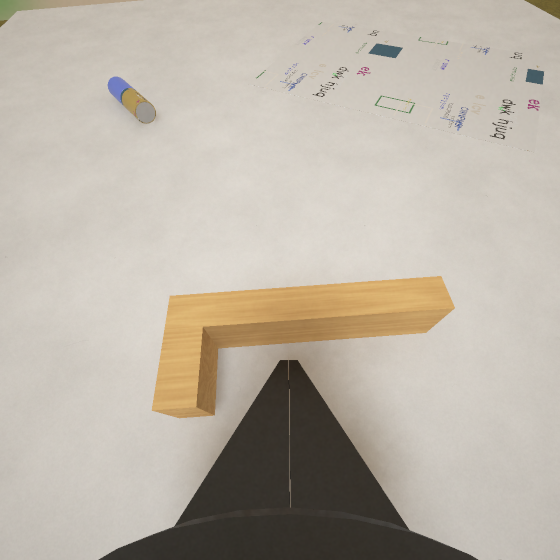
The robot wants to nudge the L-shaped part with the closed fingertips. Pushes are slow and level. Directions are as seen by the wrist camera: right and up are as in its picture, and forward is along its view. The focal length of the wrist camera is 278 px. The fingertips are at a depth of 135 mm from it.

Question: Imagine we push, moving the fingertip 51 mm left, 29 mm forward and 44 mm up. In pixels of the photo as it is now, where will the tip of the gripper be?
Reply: (201, 282)

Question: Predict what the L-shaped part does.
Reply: It slides, and turns clockwise by about 25° (seen from above).

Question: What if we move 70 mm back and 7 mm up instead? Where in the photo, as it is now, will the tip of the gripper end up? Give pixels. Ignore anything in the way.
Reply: (298, 448)

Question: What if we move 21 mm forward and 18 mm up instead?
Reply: (288, 329)

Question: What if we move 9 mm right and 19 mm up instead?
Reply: (308, 336)

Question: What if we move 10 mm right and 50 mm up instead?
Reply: (309, 271)
